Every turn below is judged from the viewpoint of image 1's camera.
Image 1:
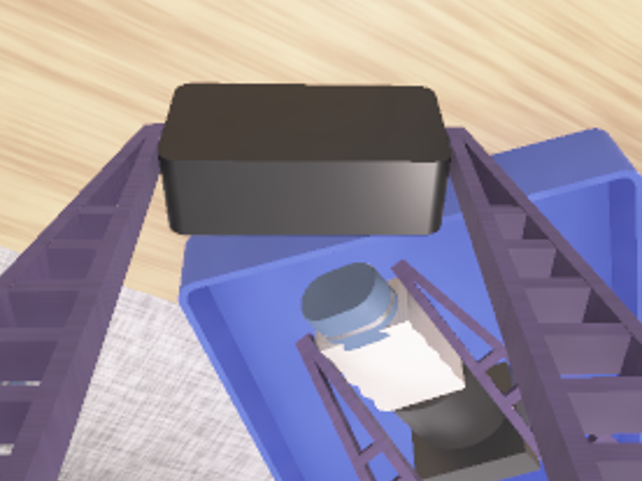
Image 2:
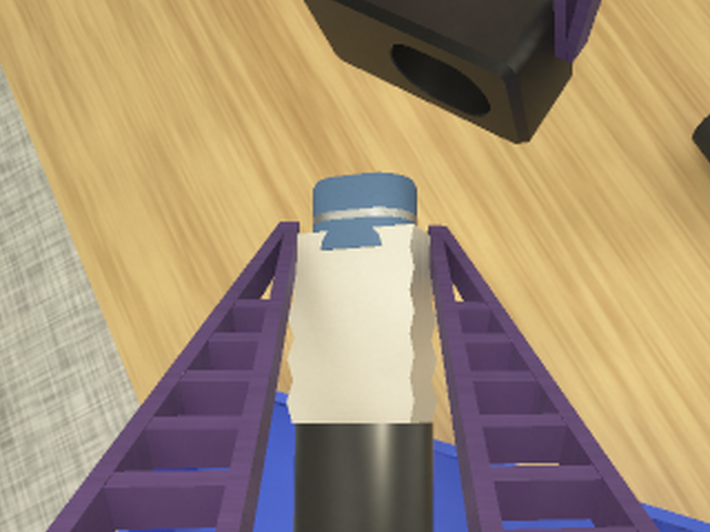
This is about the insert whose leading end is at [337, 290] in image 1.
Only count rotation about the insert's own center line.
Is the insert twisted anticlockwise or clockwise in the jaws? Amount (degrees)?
clockwise, 23 degrees
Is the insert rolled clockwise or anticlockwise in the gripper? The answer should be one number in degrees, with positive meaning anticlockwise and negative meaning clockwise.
-23
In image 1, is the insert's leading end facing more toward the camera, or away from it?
toward
